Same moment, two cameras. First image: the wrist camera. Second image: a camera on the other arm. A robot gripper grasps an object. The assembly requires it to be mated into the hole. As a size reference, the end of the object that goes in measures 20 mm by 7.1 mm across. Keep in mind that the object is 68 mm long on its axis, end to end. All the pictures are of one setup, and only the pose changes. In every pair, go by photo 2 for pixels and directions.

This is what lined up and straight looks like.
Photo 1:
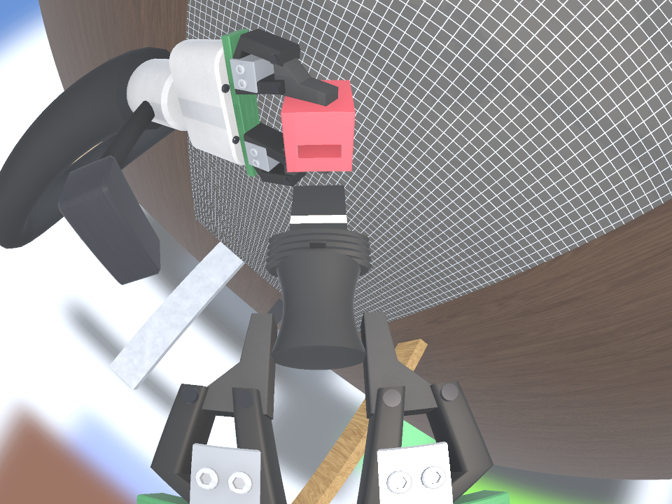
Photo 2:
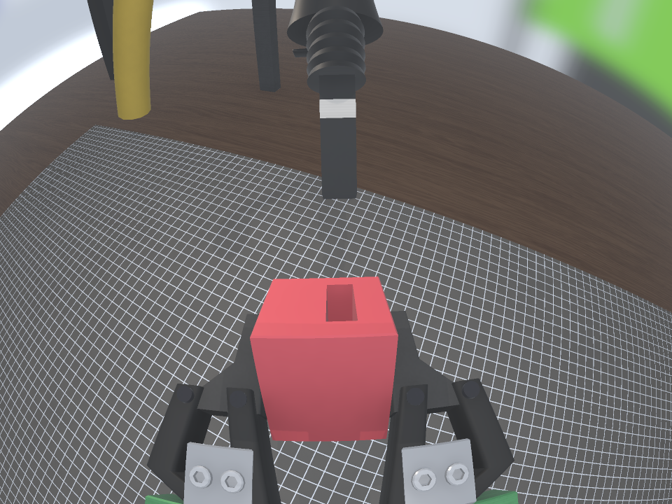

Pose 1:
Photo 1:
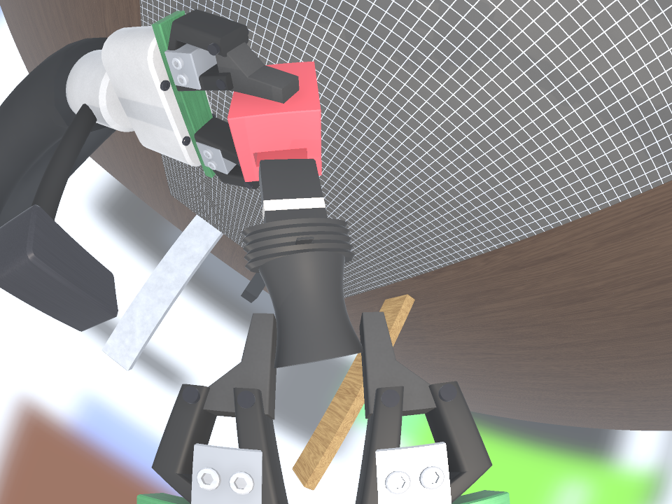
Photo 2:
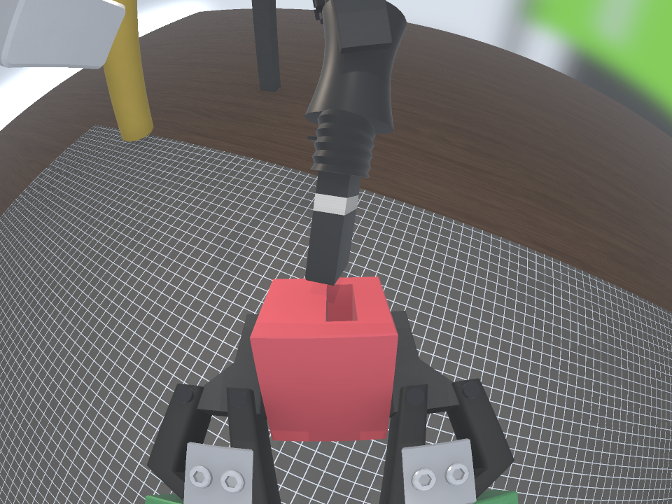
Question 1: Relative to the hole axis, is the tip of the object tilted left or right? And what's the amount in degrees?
left, 9°

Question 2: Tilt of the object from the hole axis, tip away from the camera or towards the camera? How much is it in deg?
towards, 5°

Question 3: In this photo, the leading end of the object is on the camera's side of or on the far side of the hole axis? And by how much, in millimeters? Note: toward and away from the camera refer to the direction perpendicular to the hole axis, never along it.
far side, 2.4 mm

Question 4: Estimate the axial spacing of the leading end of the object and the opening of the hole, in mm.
7.4 mm

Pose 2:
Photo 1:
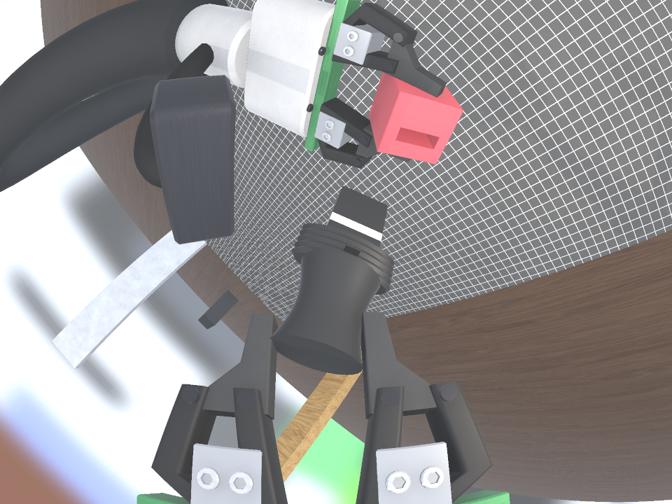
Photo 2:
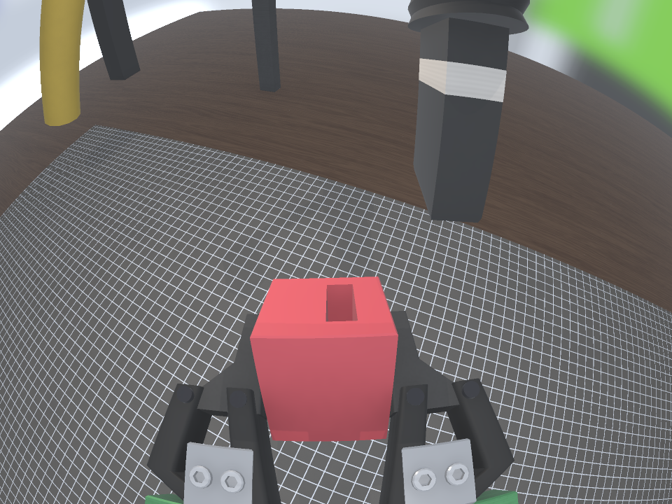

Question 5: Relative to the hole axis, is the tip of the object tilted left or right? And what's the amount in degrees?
left, 2°

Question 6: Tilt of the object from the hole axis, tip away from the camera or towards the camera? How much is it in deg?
away, 16°

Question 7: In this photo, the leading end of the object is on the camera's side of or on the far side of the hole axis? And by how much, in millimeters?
camera's side, 23.2 mm

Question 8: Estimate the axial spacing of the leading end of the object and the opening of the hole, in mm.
32.7 mm

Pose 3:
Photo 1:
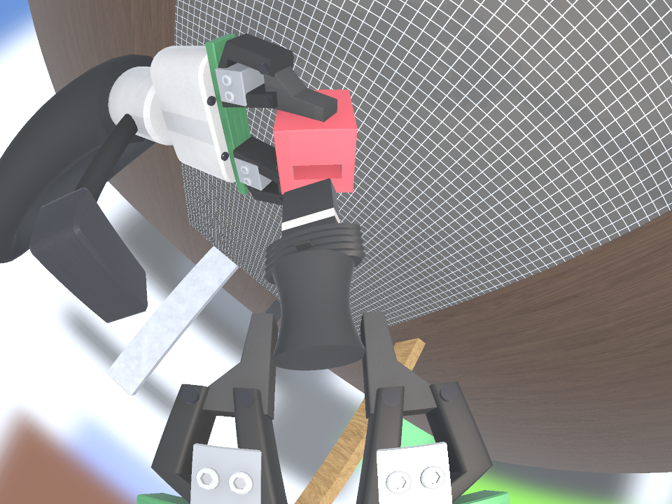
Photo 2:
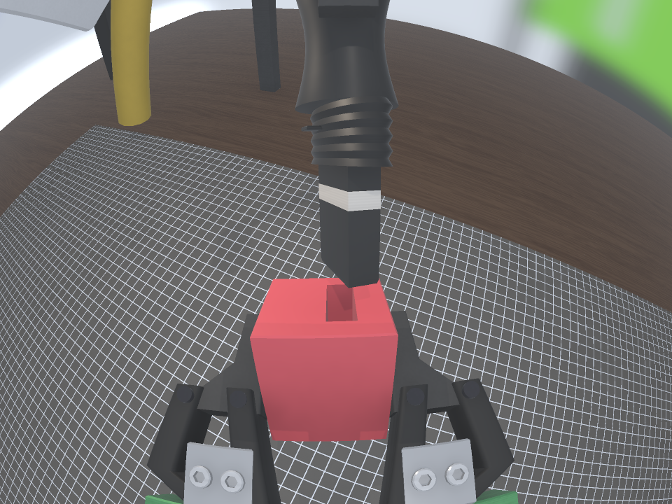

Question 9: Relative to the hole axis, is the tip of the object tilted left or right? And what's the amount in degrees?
0°

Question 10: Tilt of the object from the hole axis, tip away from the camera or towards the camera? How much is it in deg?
towards, 2°

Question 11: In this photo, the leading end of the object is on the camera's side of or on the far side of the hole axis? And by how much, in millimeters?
camera's side, 3.2 mm

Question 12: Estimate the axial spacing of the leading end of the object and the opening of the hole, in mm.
10.0 mm

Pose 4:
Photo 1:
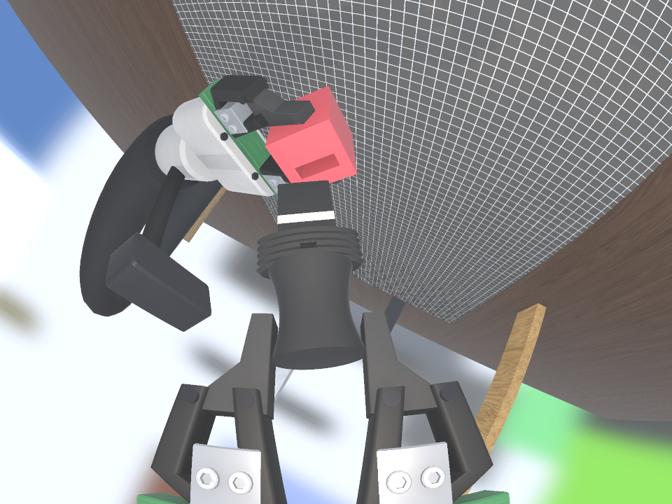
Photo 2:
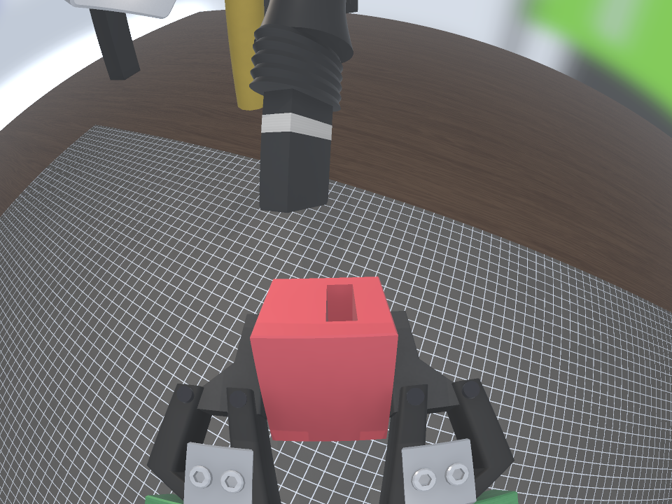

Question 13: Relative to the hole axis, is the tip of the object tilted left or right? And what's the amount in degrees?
left, 5°

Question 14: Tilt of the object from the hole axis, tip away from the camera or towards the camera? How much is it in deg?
towards, 4°

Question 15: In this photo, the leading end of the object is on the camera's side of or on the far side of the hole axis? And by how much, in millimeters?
camera's side, 0.4 mm

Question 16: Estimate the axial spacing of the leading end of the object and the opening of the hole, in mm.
25.7 mm
